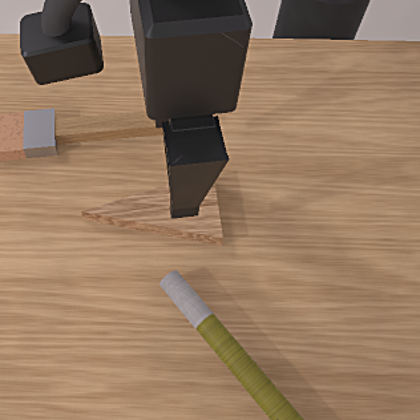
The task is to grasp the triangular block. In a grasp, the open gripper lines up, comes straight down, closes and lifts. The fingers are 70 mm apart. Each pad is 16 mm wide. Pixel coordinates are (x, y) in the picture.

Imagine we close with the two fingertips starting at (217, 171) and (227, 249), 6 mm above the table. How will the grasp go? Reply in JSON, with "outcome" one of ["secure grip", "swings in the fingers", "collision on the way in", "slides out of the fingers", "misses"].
{"outcome": "secure grip"}
